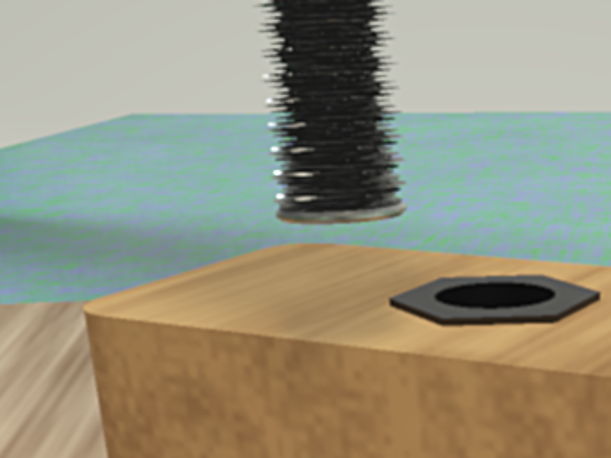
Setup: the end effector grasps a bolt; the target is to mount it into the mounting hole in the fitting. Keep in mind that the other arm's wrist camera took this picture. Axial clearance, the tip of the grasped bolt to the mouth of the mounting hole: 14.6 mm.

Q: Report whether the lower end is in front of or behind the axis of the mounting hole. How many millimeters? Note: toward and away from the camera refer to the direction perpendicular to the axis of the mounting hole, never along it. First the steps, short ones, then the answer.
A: Lower end at (341, 216), mounting hole at (495, 294)
Gap along the axis ≈ 14.6 mm
Pushed straight in, it lands at (350, 339)
Its miss has a component of 40.1 px toward the viewer
Scale that way ≈ 1.79 px/mm
Offset = 40.1 / 1.79 = 22.4 mm
So: In front, 22.4 mm

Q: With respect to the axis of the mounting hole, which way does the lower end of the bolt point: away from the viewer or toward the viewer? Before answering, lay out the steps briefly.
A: If it were straight, the bolt would be seen about 81° from end-on
It's seen about 84° from end-on
Its back end leans 84 - 81 = 3° away from the viewer, so its lower end points toward the viewer
So: Toward

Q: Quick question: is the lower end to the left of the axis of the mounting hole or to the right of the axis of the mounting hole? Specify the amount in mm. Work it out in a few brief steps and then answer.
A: Lower end at (341, 216), mounting hole at (495, 294)
Gap along the axis ≈ 14.6 mm
Pushed straight in, it lands at (350, 339)
Its miss has a component of 146.1 px to the left
Scale that way ≈ 7.64 px/mm
Offset = 146.1 / 7.64 = 19.1 mm
So: Left, 19.1 mm
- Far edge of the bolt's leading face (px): (344, 209)
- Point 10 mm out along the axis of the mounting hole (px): (493, 219)
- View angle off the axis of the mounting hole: 78°
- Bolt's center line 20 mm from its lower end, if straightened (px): (328, 28)
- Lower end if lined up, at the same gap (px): (493, 183)
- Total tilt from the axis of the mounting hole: 3°
